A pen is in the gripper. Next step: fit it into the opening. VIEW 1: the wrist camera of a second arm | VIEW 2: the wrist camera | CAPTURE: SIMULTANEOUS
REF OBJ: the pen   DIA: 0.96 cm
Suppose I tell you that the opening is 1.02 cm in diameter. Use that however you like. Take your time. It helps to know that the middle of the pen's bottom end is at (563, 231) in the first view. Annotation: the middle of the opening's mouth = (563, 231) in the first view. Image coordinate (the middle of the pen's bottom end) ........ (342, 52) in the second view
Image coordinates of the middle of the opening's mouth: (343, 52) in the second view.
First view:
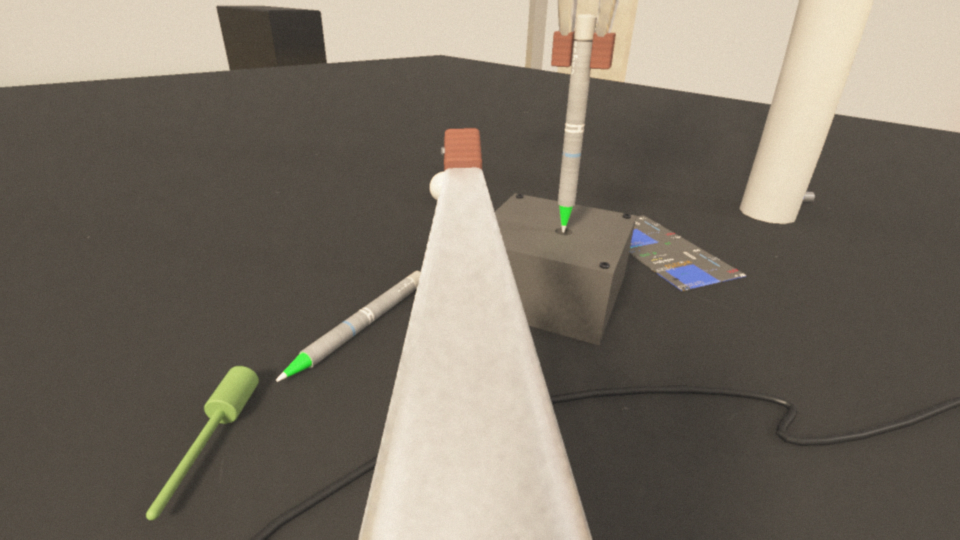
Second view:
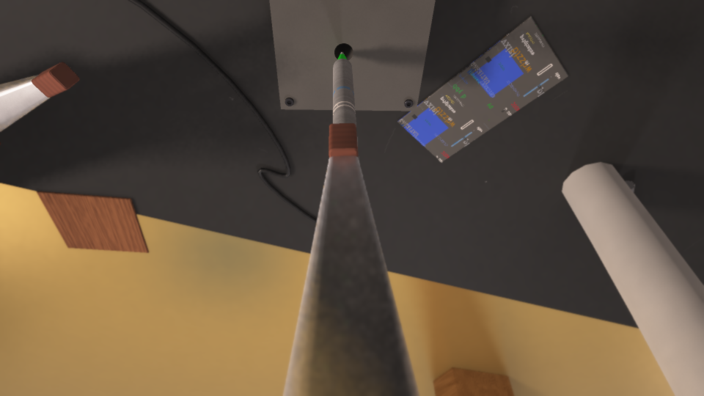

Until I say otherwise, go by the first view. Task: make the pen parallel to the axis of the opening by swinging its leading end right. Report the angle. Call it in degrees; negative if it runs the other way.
-1
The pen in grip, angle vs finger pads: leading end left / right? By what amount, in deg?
0°
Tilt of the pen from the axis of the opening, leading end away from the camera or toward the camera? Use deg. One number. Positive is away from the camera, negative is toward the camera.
0
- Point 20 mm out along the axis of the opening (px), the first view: (567, 199)
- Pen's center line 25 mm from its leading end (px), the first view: (567, 191)
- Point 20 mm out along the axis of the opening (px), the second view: (344, 70)
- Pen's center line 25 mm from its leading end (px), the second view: (342, 74)
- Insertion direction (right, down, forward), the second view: [-0.04, -0.71, 0.71]
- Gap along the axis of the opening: 0.2 mm
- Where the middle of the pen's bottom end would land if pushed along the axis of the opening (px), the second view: (342, 52)
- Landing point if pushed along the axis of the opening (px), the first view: (563, 232)
